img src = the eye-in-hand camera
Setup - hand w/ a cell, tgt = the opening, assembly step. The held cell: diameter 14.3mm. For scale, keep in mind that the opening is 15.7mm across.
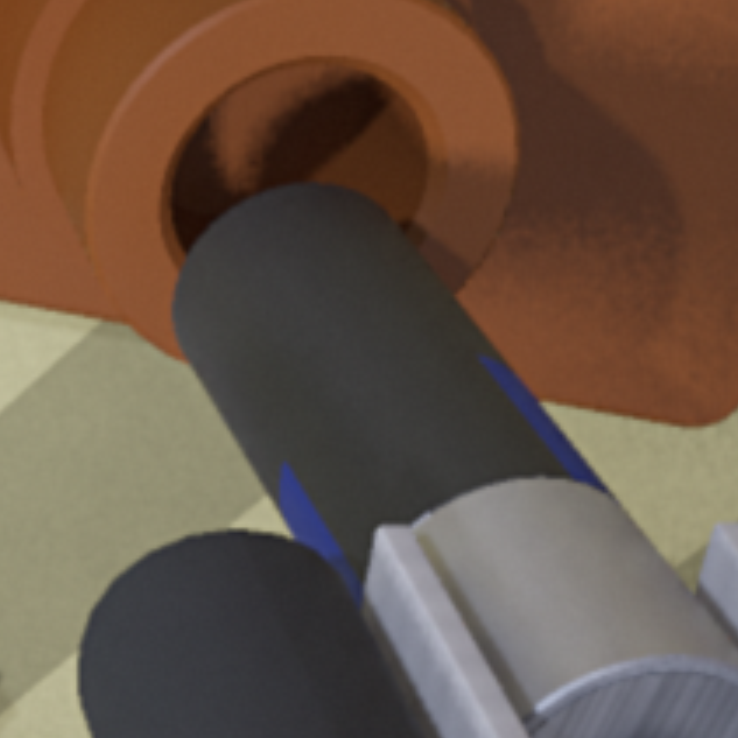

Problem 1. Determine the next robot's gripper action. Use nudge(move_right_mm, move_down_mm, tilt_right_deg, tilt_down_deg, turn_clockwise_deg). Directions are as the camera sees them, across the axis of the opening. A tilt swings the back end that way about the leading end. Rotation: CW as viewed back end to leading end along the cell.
nudge(1.6, -4.0, -3, -1, 0)
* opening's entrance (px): [302, 191]
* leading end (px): [287, 289]
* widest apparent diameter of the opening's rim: 272 px
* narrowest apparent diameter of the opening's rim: 223 px
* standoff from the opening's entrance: 5.3 mm
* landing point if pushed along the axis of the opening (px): [265, 252]
